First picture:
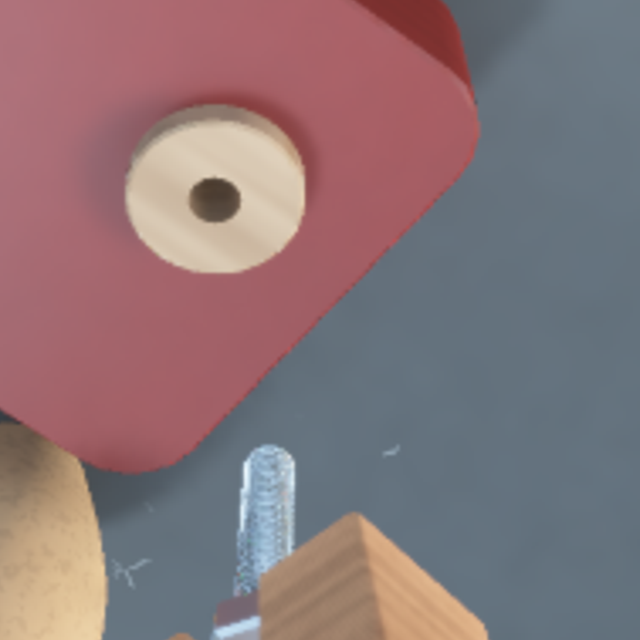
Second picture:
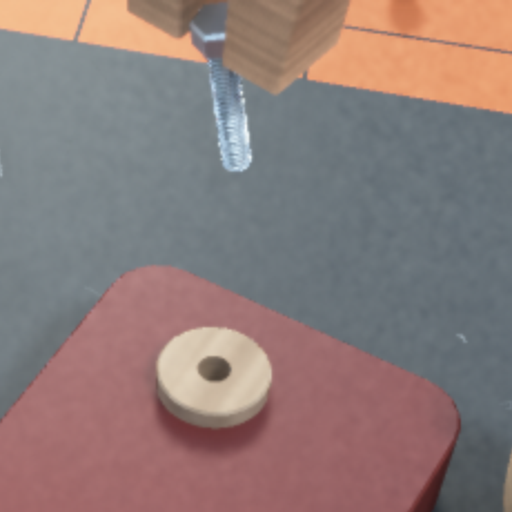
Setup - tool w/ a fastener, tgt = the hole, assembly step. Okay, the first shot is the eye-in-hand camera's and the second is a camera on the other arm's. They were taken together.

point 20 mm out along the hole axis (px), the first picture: (207, 327)
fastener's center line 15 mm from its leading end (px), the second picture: (225, 76)
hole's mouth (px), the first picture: (214, 200)
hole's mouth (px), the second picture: (214, 368)
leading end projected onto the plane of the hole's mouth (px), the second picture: (216, 341)

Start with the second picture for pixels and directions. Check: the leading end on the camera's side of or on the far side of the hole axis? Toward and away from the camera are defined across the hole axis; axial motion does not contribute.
far side

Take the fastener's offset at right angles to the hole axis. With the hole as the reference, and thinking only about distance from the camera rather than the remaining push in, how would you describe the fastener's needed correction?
Closer to the camera
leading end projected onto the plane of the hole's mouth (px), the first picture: (269, 211)
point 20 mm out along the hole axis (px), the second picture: (224, 275)

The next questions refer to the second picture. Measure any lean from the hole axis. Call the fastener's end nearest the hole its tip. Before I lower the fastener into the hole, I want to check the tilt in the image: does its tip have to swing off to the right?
No

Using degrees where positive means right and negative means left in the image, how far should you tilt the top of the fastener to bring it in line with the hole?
10°
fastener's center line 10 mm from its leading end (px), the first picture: (265, 540)
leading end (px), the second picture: (236, 161)
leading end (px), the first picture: (269, 467)

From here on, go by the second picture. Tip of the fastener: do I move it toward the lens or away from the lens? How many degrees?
Toward the lens, 4°

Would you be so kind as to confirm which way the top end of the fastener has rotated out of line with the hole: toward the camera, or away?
Toward

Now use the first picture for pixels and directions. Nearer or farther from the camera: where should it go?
nearer

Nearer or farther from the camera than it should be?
farther
